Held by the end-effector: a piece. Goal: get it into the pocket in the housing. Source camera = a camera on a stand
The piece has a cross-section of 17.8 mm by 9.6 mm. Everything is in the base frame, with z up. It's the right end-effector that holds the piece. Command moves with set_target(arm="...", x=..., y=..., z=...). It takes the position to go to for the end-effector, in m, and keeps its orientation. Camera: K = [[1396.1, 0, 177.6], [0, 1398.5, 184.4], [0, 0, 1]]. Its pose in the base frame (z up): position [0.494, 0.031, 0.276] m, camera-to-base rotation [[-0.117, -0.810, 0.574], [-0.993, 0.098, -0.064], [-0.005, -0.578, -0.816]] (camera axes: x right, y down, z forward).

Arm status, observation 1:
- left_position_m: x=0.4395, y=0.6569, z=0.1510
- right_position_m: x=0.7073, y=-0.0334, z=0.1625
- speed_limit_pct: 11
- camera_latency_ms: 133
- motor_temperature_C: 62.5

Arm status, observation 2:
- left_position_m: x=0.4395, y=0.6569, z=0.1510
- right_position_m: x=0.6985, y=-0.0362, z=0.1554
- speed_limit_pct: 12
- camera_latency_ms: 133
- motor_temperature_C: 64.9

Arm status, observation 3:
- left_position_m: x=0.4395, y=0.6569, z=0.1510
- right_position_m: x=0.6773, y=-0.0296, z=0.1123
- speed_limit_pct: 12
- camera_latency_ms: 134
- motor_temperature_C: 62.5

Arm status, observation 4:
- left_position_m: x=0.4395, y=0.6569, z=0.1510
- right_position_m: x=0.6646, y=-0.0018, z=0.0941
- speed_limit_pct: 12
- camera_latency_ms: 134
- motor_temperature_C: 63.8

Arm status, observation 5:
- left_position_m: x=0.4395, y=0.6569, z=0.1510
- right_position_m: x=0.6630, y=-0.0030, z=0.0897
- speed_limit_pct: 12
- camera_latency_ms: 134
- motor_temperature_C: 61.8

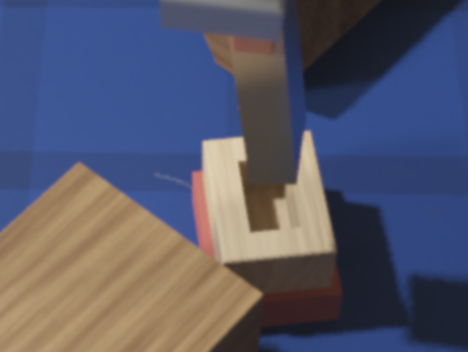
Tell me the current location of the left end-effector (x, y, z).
x=0.4395, y=0.6569, z=0.1510
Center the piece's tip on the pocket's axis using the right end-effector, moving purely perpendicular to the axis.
set_target(arm="right", x=0.6698, y=-0.0033, z=0.0897)
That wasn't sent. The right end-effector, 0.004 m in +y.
set_target(arm="right", x=0.6630, y=0.0010, z=0.0897)
